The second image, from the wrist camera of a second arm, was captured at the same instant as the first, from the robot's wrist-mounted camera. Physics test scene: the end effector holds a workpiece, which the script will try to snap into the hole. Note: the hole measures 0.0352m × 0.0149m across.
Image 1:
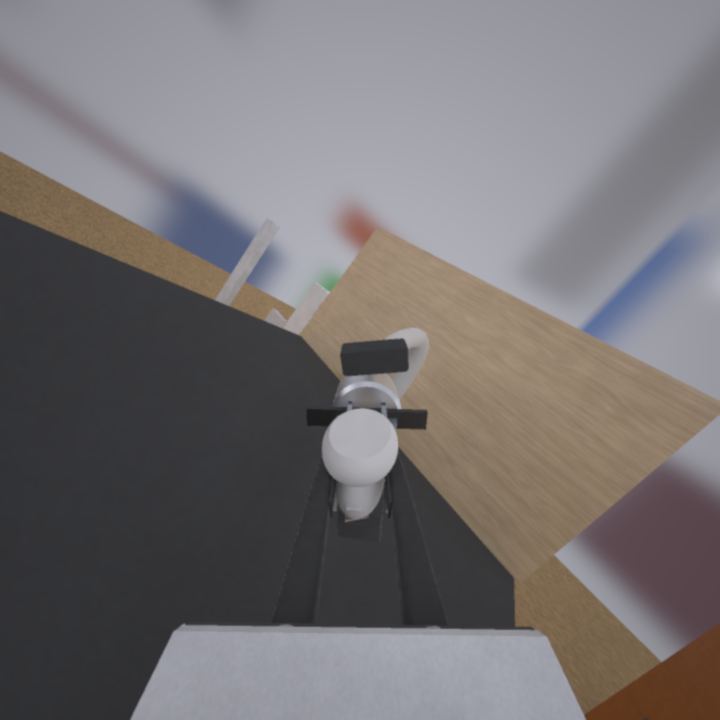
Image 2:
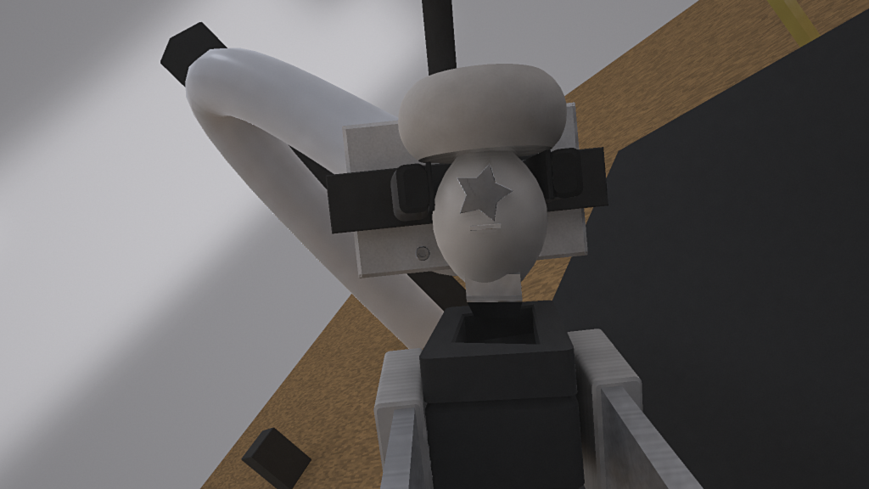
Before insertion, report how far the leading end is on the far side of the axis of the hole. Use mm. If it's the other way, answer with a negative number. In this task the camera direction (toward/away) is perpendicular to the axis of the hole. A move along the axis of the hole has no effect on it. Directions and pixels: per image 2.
+15.6
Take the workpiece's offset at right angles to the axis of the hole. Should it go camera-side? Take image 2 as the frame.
Yes.
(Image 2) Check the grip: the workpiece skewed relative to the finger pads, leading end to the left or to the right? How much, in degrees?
Left, 1°
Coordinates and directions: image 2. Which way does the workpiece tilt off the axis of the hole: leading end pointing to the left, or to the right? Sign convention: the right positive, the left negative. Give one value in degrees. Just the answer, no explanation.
0
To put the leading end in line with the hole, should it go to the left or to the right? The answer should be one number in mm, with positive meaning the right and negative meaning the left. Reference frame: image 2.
-0.3
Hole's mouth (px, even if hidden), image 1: (364, 478)
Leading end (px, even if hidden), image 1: (360, 501)
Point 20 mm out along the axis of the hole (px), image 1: (364, 453)
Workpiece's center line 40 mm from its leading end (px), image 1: (360, 446)
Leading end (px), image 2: (497, 308)
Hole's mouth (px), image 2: (497, 324)
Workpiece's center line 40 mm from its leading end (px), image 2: (482, 128)
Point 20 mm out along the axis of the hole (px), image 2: (488, 223)
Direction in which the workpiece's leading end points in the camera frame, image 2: [0.09, 0.99, 0.07]
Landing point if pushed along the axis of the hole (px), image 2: (497, 309)
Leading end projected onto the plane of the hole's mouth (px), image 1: (360, 501)
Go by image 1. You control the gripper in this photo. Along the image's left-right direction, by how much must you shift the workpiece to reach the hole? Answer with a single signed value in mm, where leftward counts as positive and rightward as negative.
-1.8 mm
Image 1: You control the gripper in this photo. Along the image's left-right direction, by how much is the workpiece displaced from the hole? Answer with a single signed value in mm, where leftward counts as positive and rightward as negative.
+1.8 mm
